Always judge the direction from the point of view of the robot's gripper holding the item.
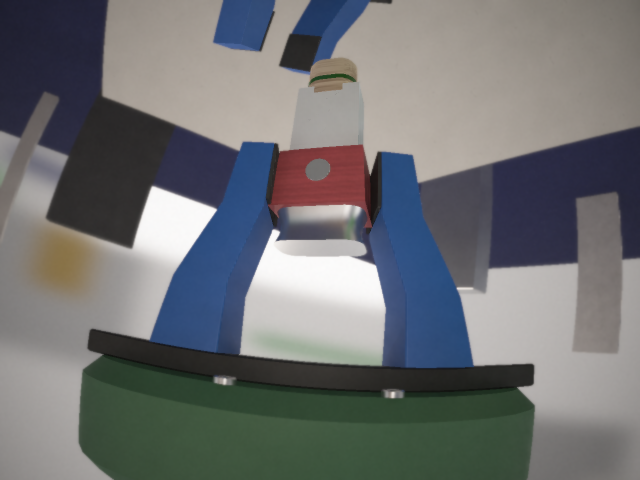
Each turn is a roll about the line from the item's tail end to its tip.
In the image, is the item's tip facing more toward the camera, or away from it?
away
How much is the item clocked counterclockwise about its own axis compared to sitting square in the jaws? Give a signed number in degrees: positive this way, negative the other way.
15.4
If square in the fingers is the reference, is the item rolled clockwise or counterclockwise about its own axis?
counterclockwise
